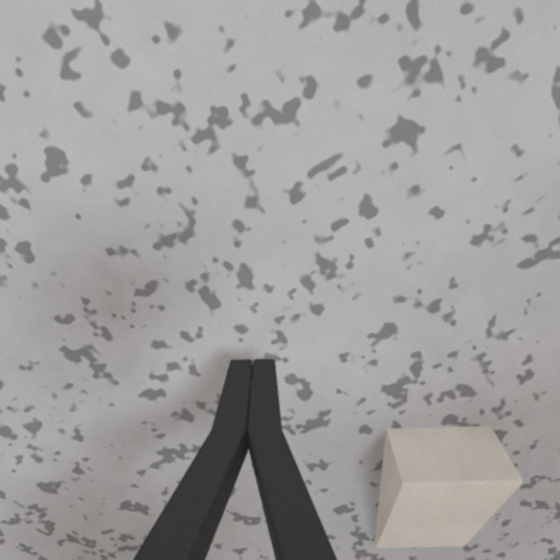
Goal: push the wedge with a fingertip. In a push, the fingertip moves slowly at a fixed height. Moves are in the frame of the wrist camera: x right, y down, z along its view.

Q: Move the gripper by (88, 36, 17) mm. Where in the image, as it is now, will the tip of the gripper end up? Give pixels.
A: (512, 466)

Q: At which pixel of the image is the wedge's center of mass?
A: (436, 492)

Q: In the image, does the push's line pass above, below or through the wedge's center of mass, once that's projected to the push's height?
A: Above it

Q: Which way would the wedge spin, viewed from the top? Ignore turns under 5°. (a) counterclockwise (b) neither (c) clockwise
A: c
